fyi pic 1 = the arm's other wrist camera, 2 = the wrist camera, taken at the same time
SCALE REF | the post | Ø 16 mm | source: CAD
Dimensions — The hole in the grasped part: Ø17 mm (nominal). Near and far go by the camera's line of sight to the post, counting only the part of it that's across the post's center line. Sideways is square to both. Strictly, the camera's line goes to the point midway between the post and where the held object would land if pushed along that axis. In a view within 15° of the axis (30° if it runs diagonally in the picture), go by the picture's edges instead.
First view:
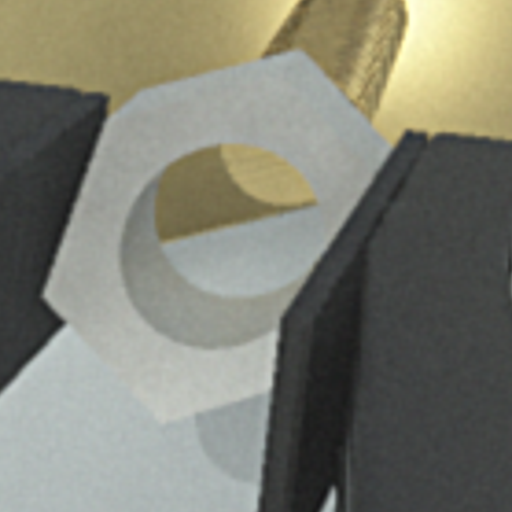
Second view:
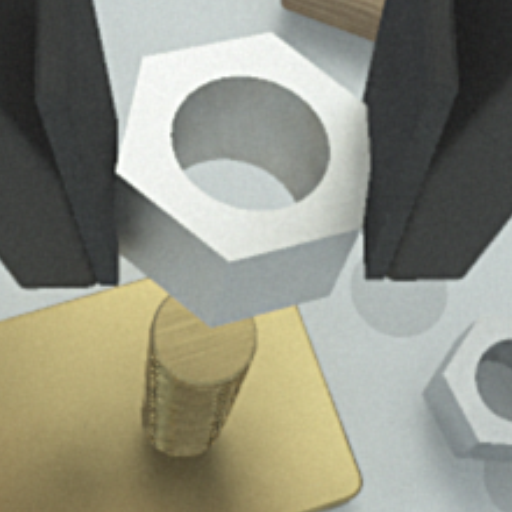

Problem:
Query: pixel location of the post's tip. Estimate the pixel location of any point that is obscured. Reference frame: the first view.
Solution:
x=289, y=140

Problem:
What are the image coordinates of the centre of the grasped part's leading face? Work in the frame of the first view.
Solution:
x=248, y=203

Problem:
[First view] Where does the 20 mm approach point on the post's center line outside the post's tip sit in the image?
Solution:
x=250, y=217

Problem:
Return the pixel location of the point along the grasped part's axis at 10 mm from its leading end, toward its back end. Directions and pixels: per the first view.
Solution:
x=230, y=233

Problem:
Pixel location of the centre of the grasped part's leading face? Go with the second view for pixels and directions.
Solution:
x=230, y=220

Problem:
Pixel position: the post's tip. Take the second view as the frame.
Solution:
x=204, y=333

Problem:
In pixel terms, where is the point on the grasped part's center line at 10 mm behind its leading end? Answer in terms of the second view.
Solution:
x=245, y=164

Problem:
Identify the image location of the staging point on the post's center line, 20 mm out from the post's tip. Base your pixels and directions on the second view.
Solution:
x=219, y=275

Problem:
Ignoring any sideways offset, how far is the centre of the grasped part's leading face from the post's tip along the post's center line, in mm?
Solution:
26.3 mm

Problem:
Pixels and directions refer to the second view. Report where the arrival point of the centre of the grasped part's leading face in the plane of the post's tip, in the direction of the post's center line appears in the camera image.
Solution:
x=209, y=305

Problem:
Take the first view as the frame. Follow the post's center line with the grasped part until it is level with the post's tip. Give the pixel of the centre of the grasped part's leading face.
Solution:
x=300, y=104

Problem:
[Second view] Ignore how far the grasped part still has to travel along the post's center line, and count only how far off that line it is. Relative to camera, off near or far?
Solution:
Far

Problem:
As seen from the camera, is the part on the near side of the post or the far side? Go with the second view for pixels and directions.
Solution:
far

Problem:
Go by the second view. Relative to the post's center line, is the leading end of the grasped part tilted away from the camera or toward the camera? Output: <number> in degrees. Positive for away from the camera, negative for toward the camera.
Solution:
-9
